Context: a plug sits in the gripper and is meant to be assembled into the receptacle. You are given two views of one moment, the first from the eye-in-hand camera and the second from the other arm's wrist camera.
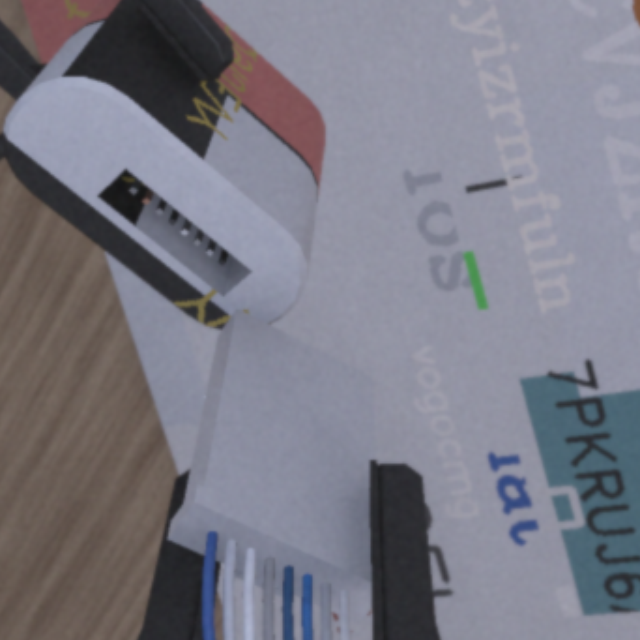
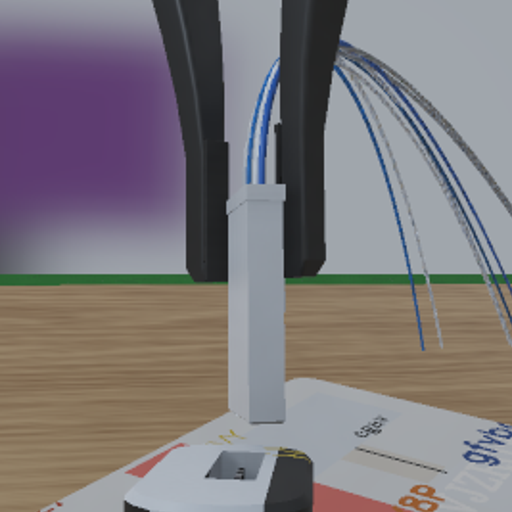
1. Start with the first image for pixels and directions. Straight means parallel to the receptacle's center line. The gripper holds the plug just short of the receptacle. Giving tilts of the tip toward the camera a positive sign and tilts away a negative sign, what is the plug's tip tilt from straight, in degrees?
-3°
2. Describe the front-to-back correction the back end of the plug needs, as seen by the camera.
Leaning away from the camera
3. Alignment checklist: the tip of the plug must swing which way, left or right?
right
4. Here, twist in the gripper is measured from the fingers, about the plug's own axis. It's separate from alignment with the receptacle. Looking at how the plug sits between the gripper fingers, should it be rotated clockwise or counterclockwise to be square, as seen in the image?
Counterclockwise
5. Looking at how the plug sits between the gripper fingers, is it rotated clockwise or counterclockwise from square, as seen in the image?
Clockwise
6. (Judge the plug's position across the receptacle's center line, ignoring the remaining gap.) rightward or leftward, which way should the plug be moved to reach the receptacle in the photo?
leftward
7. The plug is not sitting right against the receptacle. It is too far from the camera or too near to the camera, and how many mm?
Too far from the camera, by 11.0 mm.
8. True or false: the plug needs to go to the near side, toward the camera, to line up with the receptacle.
True
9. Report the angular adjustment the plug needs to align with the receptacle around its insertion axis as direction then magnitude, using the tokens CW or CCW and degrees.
CW 13
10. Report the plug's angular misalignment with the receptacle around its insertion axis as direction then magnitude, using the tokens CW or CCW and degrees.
CCW 13
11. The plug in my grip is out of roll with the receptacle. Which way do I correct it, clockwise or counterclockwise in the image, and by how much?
Clockwise, by 13°.
